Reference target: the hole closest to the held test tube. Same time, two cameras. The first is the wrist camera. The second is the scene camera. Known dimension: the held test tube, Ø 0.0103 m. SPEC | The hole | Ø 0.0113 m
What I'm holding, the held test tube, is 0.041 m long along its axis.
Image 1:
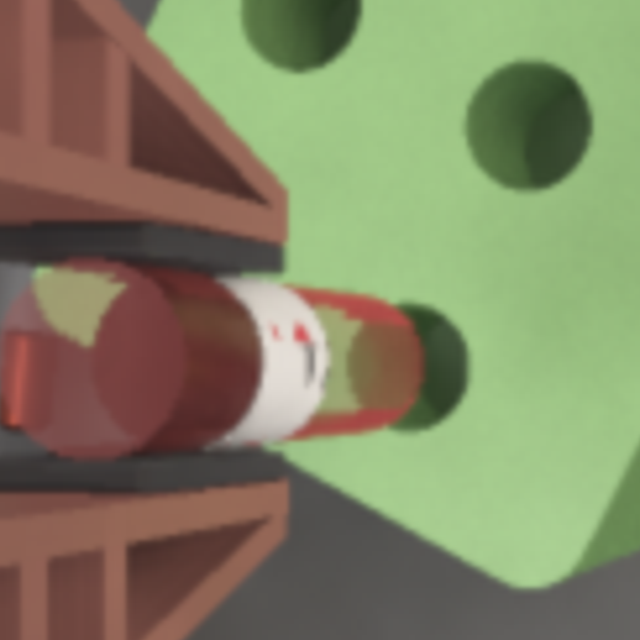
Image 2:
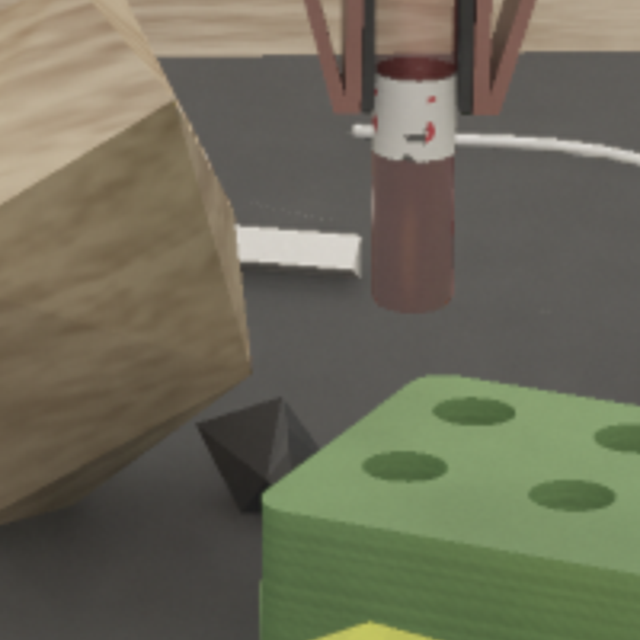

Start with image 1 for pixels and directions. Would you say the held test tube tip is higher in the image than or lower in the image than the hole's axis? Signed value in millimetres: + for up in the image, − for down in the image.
+0.1
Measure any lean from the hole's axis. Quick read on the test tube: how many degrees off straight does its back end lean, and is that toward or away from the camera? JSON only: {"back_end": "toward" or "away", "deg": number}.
{"back_end": "toward", "deg": 2}
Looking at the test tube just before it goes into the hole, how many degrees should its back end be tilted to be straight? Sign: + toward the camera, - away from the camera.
-2°
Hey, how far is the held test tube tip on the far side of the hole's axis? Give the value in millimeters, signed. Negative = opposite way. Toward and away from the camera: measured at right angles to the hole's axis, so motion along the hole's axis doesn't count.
-5.2
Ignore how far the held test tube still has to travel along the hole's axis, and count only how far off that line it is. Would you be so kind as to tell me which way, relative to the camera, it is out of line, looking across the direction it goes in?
Toward the camera
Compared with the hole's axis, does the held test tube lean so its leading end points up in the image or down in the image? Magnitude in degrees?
0°
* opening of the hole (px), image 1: (408,367)
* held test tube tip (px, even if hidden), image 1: (359,364)
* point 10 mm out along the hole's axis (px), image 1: (365,366)
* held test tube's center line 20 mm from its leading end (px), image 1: (250,362)
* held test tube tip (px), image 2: (411,300)
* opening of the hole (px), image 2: (405,466)
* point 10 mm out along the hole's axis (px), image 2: (406,394)
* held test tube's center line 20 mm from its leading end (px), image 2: (413,150)
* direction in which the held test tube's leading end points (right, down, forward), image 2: [-0.06, 0.91, 0.41]
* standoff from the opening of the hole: 24.6 mm
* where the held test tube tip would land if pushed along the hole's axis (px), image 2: (408,481)
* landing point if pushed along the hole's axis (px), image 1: (465,367)
